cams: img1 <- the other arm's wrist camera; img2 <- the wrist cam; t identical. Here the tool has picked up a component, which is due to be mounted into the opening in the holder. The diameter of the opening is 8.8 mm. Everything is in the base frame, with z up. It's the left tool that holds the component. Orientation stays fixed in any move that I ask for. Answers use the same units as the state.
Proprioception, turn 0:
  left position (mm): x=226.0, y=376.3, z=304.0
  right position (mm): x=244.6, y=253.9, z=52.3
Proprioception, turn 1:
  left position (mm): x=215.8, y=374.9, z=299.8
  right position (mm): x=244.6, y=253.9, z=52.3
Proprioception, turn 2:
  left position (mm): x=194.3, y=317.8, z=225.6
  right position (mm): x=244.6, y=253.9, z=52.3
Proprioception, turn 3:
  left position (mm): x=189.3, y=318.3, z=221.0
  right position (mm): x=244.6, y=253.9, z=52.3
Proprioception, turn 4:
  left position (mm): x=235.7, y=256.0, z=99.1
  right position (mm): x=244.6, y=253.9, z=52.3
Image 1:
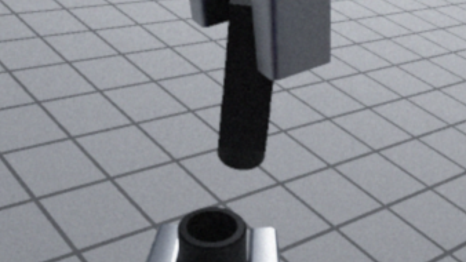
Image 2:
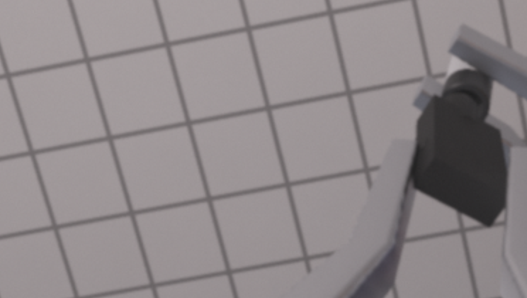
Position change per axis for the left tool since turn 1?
x=19.9, y=-118.9, z=-200.7
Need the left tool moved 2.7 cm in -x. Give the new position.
x=208.7, y=256.0, z=99.1
